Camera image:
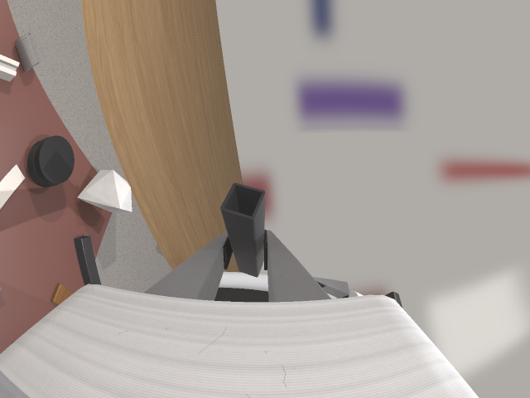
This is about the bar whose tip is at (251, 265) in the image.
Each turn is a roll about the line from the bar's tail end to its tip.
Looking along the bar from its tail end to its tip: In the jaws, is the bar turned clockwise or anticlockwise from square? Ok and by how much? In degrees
clockwise, 19.0°

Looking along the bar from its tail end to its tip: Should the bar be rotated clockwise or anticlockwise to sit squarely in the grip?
anticlockwise
